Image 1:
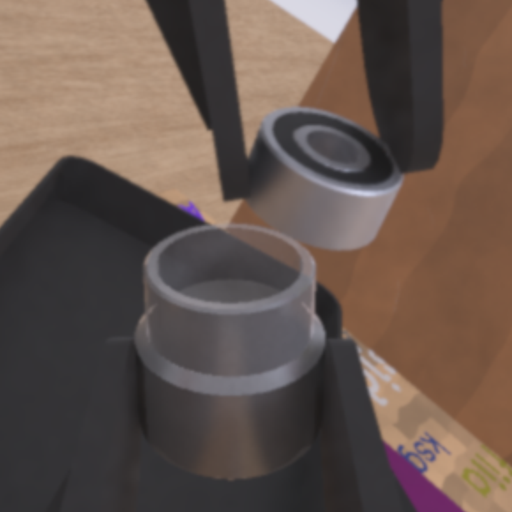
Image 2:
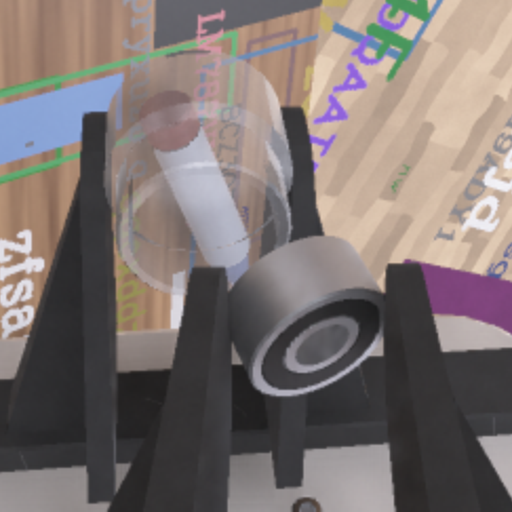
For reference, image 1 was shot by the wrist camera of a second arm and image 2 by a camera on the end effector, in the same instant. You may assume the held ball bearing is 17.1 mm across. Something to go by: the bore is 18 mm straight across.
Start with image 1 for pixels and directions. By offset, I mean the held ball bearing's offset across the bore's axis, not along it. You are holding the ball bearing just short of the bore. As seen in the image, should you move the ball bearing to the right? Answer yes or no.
No
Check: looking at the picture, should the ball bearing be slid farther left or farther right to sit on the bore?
Farther left
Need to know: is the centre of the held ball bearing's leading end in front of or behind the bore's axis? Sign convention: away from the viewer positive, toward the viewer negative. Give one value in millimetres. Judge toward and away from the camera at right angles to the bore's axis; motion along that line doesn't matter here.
-0.6
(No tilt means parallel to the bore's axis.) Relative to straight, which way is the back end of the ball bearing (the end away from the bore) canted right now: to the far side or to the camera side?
Camera side
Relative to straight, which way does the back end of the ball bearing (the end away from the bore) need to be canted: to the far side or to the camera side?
Far side
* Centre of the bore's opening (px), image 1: [229, 262]
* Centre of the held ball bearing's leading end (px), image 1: [309, 201]
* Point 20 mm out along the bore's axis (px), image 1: [228, 110]
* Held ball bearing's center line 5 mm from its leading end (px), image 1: [324, 167]
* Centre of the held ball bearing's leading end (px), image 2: [291, 289]
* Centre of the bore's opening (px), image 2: [204, 234]
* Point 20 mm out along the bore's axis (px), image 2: [216, 365]
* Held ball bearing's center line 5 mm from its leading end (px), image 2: [310, 324]
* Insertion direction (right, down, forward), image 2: [-0.13, -0.49, 0.86]
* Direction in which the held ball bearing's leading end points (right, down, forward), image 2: [-0.41, -0.57, 0.71]
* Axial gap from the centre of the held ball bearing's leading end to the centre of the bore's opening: 8.8 mm
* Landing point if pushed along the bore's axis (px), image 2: [282, 237]
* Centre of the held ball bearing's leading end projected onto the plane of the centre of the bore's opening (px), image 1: [306, 267]
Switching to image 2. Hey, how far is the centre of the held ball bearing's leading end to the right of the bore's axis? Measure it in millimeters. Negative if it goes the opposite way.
9.2
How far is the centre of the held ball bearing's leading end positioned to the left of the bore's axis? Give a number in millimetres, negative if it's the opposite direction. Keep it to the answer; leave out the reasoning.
-9.2
